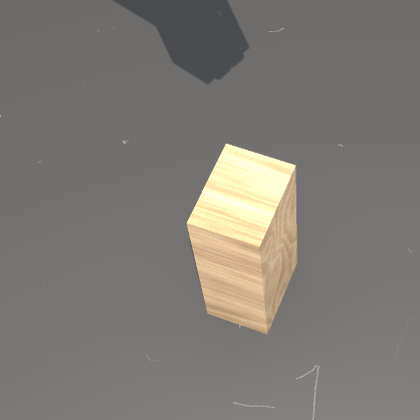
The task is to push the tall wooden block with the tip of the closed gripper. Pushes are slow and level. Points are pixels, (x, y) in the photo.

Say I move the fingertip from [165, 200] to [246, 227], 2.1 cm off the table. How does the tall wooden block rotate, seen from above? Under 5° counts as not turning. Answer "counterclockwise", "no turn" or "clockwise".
clockwise
